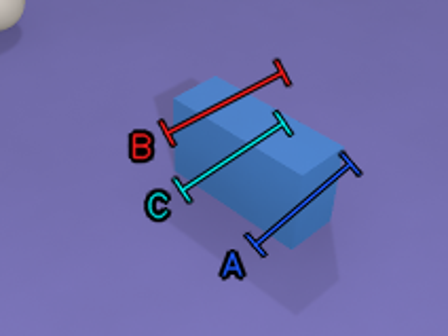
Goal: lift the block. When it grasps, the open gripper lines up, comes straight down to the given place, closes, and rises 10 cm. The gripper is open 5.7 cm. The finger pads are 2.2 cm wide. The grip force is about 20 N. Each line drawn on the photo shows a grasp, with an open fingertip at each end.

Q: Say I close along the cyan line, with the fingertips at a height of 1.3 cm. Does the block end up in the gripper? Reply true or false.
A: true
